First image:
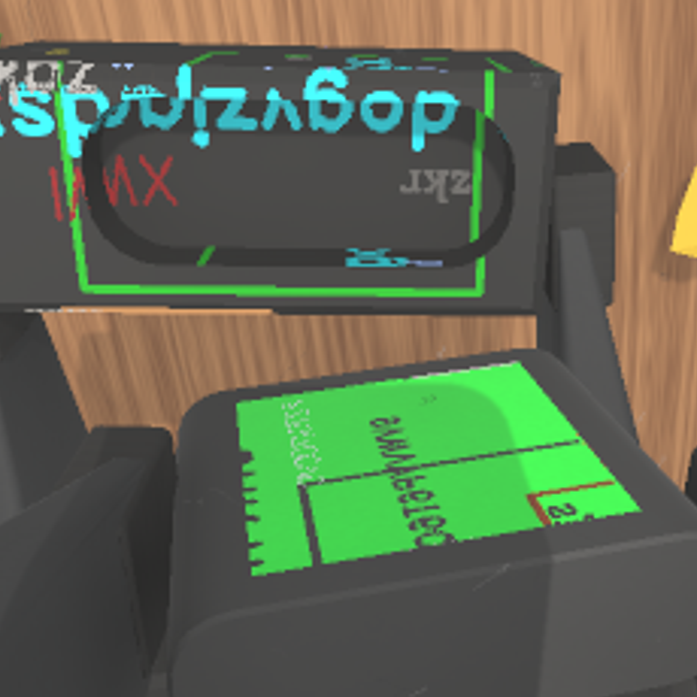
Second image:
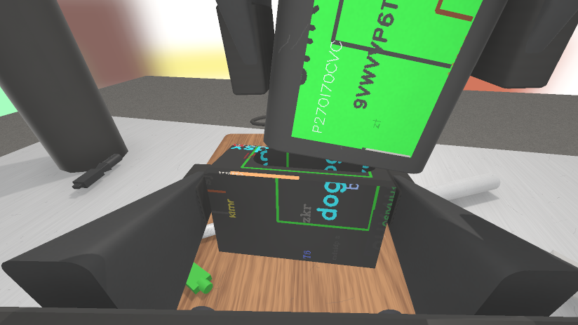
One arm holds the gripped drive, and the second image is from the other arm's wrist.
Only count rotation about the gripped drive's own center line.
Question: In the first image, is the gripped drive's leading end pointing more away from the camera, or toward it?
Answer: Away
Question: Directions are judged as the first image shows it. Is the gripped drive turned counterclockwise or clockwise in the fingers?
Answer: Counterclockwise
